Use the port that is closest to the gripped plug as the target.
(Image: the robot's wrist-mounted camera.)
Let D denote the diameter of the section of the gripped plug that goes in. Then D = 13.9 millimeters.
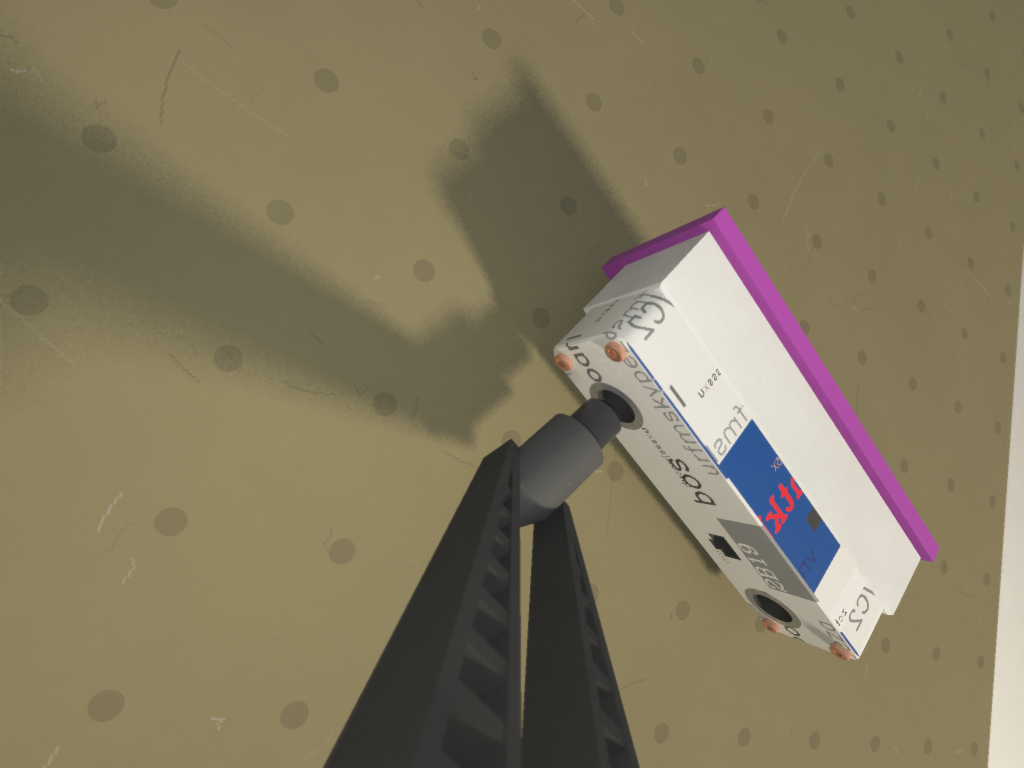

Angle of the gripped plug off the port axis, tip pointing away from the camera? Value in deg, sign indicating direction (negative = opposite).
+2
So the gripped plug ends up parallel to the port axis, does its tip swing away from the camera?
No
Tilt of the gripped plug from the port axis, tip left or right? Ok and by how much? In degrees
Right, 5 degrees
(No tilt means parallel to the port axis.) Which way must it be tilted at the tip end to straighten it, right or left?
left
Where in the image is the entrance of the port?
[615, 406]
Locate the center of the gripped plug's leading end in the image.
[607, 412]
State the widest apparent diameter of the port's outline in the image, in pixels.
46 px
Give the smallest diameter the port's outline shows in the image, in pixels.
21 px
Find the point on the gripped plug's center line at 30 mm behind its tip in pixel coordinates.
[540, 474]
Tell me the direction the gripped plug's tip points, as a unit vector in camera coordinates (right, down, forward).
[0.71, -0.58, 0.39]
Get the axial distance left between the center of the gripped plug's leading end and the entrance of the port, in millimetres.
3 mm
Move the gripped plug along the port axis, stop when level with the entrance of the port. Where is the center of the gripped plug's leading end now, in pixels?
[613, 405]
